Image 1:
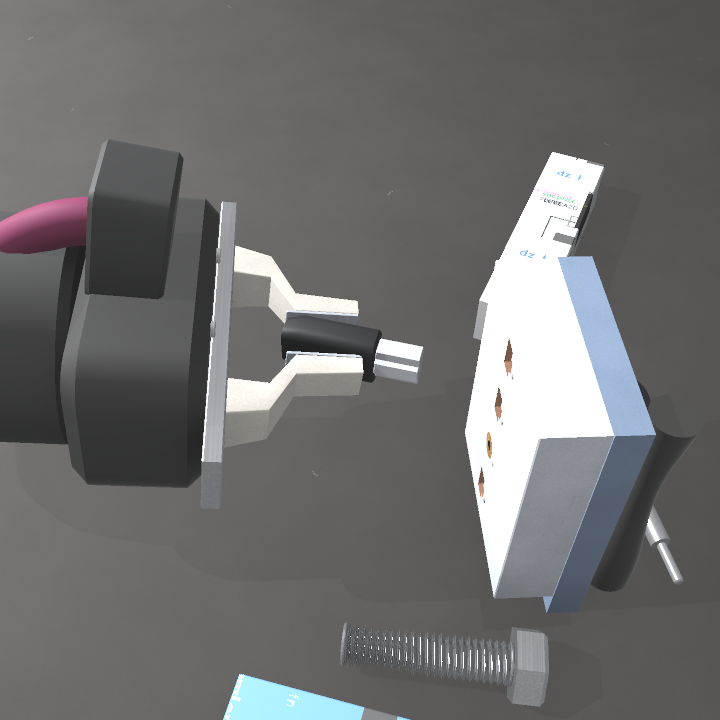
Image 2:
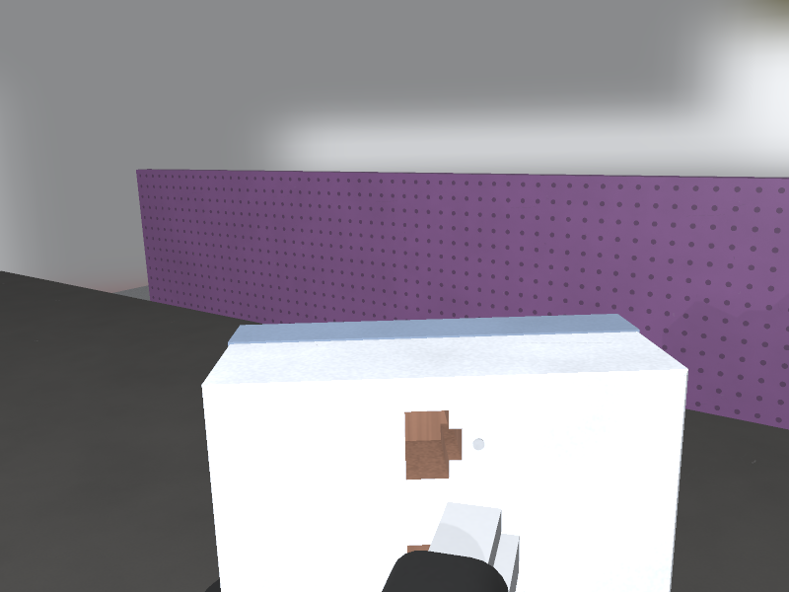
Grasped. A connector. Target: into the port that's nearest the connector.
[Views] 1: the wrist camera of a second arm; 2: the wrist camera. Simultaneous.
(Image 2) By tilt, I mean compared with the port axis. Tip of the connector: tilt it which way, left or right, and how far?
17.6° to the left

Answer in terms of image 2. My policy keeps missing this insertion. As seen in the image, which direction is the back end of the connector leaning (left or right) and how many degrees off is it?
Left, 17.6 degrees

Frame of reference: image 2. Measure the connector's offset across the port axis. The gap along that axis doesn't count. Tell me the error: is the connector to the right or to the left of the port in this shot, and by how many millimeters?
To the right, 3.7 millimeters

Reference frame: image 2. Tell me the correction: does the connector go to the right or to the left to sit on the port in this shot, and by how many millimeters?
To the left, 3.7 millimeters
